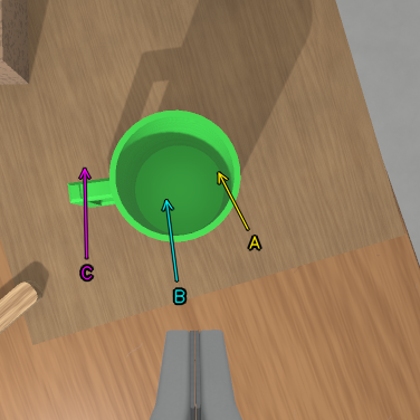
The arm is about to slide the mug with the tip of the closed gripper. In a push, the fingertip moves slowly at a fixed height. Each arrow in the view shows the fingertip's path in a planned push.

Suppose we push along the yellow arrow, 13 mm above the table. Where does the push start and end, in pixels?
From (247, 229) to (219, 173)

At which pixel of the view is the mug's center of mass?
(168, 186)

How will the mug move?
It slides, and turns counterclockwise by about 30° (seen from above).
